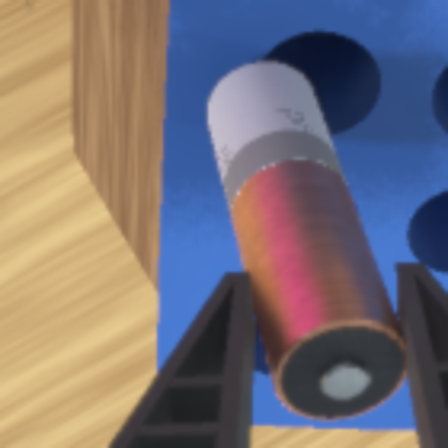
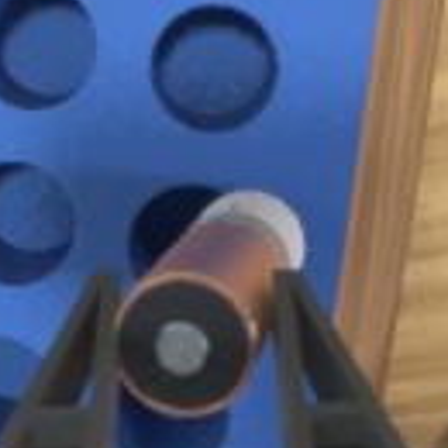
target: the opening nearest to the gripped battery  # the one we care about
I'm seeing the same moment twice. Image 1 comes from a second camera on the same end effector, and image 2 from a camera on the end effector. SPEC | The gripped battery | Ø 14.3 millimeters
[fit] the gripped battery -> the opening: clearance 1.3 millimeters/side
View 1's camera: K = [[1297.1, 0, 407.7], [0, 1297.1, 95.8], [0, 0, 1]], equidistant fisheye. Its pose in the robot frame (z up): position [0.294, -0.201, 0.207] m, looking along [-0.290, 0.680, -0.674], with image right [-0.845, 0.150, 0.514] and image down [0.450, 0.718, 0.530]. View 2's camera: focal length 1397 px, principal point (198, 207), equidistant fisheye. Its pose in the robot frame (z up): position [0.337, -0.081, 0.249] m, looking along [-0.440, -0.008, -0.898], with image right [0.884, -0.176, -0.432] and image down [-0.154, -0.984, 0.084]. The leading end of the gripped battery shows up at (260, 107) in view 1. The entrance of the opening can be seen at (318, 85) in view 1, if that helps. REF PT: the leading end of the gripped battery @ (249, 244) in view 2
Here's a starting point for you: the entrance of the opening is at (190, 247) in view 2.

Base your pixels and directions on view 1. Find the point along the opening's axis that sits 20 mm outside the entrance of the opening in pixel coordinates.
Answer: (323, 177)
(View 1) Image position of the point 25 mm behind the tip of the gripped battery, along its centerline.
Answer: (296, 224)
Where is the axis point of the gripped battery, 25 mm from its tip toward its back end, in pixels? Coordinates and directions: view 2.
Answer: (221, 287)
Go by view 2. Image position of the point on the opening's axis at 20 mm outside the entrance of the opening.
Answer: (190, 278)
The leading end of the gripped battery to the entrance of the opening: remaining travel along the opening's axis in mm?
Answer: 3.3 mm
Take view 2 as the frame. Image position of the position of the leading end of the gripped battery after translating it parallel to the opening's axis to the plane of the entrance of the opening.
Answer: (248, 240)
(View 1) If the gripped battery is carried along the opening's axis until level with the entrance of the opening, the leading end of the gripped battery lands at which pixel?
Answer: (260, 93)
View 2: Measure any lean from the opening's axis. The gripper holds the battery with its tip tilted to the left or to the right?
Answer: The tip is tilted to the right.
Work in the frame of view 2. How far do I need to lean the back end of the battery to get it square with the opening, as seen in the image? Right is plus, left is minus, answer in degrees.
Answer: 10°
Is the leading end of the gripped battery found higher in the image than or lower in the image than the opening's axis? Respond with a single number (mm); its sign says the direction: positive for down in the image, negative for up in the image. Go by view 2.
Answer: -1.0
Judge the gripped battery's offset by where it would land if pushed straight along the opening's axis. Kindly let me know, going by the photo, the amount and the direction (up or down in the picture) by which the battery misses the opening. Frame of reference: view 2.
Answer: Up, 1.0 mm
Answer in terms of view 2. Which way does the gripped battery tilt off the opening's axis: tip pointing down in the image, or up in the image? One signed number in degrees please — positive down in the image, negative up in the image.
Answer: -1
